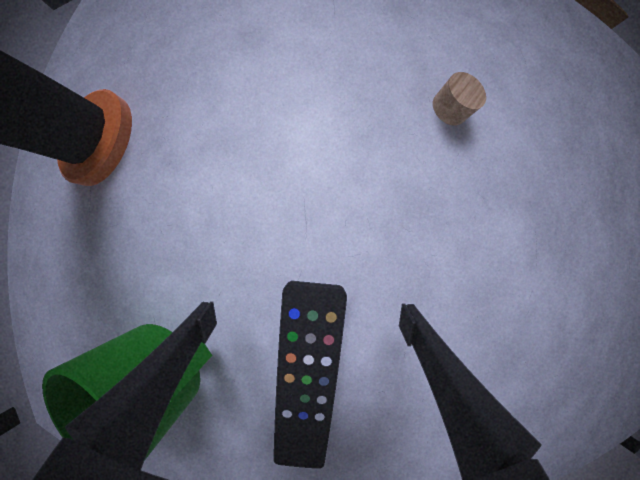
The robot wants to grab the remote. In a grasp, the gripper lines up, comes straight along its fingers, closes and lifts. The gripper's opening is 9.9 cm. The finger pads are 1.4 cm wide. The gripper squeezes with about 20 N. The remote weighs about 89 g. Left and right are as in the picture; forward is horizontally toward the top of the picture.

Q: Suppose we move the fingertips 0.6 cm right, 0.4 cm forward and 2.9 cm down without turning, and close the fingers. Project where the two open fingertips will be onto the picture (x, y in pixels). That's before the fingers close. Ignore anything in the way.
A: (239, 295) and (396, 296)

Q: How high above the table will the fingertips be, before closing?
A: 2.4 cm

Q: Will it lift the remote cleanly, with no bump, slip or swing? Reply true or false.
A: false

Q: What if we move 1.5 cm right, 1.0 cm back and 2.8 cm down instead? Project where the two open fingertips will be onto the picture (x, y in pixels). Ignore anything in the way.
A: (254, 318) and (409, 317)

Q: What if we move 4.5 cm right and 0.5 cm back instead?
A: (297, 324) and (471, 317)

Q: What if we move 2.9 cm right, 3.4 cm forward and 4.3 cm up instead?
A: (244, 254) and (497, 253)

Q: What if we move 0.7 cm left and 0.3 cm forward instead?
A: (204, 306) and (388, 310)

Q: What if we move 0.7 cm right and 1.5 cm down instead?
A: (234, 307) and (404, 307)

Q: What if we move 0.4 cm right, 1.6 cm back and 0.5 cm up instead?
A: (221, 343) and (407, 344)

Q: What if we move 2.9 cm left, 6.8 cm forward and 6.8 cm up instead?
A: (81, 161) and (368, 138)

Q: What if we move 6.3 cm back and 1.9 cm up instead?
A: (216, 427) and (398, 431)
